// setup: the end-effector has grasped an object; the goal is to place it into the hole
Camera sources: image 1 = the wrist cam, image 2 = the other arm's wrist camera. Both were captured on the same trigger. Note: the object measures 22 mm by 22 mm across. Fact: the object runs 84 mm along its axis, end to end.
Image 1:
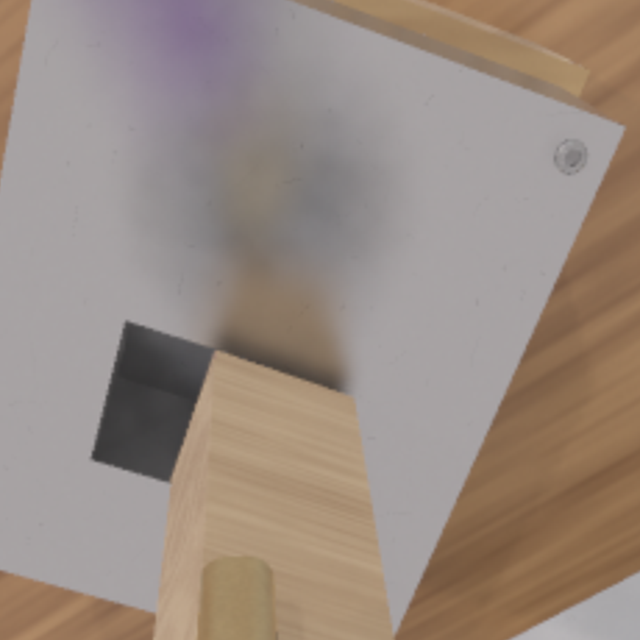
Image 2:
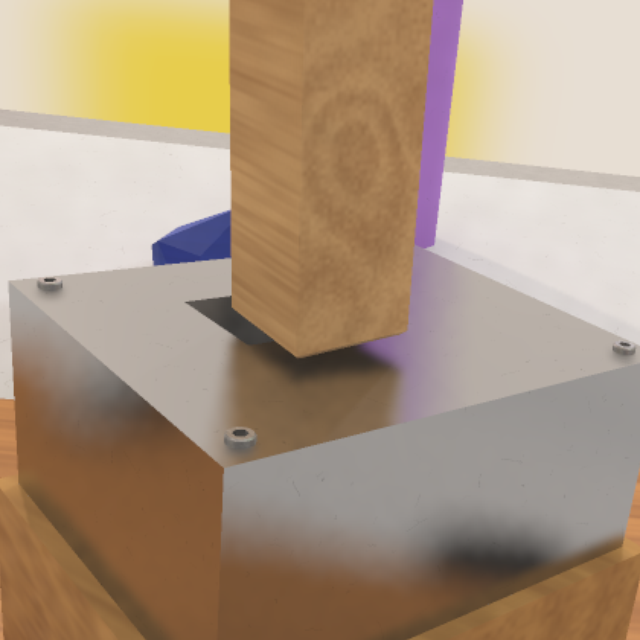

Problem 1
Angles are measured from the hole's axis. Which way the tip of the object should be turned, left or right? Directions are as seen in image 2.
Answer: It should be turned to the left.
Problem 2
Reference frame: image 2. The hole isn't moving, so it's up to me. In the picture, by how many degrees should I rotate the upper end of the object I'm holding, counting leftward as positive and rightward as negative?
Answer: -2.2°
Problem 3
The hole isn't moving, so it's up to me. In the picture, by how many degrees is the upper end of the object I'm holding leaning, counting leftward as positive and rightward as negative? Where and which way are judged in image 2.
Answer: 2.2°
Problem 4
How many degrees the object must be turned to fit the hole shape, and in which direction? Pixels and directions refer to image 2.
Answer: 2.0° counterclockwise
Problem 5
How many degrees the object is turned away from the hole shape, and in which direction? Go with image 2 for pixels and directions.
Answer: 2.0° clockwise
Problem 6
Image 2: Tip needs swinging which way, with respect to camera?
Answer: Toward the camera.
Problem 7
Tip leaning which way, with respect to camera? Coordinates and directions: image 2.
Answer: Away from the camera.
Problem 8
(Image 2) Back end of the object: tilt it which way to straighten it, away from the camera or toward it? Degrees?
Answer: Away from the camera, 3.8°
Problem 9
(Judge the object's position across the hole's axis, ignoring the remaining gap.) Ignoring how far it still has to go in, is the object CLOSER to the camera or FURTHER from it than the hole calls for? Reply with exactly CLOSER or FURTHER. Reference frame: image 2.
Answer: CLOSER
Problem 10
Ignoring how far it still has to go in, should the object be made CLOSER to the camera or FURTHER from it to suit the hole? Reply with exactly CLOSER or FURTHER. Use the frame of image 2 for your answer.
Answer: FURTHER
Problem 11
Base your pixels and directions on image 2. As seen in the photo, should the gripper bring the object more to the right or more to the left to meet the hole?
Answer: It should bring it more to the left.
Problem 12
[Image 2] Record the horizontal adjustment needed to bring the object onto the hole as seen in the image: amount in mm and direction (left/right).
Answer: 8.4 mm left
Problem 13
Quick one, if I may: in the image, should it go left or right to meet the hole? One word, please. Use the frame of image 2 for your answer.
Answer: left
